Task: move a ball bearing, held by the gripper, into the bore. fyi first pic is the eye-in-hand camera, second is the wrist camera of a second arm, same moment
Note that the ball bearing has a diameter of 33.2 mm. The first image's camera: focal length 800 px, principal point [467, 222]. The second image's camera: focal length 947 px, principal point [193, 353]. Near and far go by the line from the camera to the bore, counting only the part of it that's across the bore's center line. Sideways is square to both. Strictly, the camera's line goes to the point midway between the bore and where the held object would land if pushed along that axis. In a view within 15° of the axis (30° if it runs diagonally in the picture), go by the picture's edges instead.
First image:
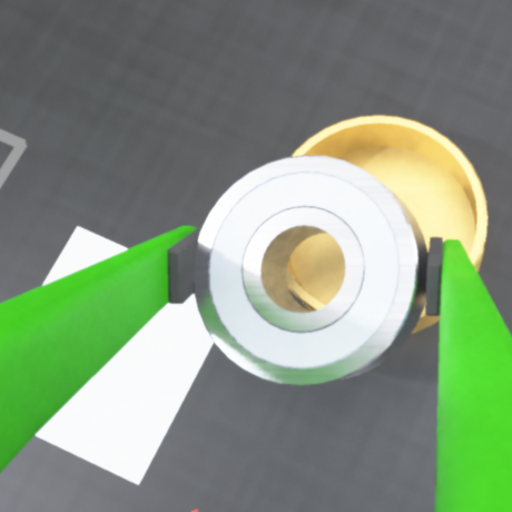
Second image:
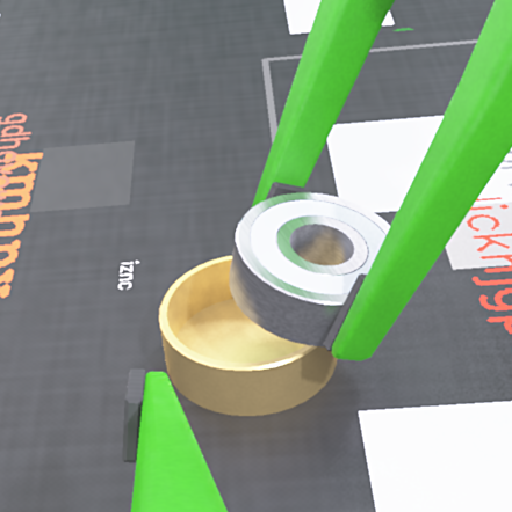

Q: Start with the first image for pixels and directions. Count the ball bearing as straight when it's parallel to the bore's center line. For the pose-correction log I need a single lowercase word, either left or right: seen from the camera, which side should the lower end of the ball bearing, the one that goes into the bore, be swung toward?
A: left
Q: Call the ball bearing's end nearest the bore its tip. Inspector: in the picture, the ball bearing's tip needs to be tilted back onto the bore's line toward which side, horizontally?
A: Left
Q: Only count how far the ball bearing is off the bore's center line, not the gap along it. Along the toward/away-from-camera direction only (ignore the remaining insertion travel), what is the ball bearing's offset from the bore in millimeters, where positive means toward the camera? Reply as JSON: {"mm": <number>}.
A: {"mm": 6.5}
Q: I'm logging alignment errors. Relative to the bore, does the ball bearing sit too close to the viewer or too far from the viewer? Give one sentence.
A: It sits too close to the viewer.
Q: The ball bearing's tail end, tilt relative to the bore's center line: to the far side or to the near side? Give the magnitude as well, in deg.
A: Near side, 4.5°
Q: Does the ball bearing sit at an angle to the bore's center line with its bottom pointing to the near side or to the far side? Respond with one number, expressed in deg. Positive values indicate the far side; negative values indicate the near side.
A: 4.5
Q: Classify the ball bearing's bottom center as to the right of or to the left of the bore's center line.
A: Left
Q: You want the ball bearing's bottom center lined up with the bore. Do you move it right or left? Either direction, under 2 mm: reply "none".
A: Right
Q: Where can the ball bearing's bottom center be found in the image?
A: [325, 273]
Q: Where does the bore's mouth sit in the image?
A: [376, 216]
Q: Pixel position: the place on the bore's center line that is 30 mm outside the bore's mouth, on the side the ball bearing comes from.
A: [355, 152]
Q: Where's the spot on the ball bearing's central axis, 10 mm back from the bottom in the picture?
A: [305, 269]
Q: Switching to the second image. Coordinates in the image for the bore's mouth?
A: [247, 306]
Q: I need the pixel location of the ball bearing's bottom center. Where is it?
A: [310, 287]
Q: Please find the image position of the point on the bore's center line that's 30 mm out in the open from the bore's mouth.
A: [239, 183]
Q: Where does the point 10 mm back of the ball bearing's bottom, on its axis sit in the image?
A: [320, 249]
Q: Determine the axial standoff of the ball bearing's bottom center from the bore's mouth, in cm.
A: 0.57 cm
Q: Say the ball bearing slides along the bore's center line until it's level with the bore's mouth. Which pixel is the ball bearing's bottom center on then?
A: [311, 309]
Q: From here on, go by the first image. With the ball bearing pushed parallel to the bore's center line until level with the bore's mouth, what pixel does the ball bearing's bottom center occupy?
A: [330, 280]
